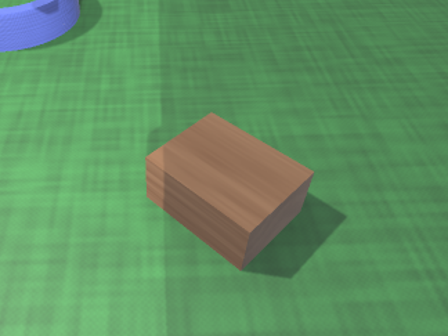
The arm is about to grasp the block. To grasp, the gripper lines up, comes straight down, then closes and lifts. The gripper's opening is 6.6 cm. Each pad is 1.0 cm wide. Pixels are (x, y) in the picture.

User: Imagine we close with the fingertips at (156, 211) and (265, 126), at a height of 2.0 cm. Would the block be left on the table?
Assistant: No
